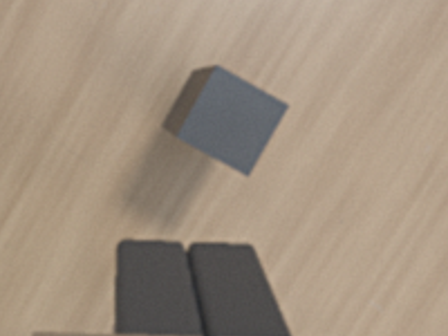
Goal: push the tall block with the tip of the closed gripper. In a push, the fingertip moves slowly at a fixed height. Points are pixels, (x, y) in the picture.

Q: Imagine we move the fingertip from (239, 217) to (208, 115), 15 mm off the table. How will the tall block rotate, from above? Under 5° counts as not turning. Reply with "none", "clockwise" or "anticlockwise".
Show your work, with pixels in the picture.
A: In the picture, it goes mostly up.
The center of mass is at (217, 117). Projected to the push's height, it's at (209, 114).
The push's line passes through the center of mass.
Pushing up, through the center of mass, slides it with almost no turn.
Answer: none
